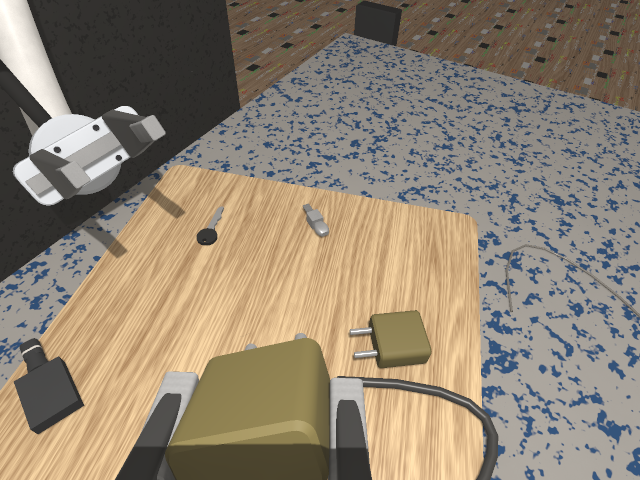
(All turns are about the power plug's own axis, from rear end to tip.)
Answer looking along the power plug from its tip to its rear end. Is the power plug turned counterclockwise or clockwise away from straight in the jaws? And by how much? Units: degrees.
16.9 degrees clockwise
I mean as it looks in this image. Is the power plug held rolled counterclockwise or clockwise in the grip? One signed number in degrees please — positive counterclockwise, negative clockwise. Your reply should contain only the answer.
16.9
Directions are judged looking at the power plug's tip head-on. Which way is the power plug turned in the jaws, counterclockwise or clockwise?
clockwise
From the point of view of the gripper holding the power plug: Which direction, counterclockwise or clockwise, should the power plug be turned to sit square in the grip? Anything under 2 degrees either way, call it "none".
clockwise
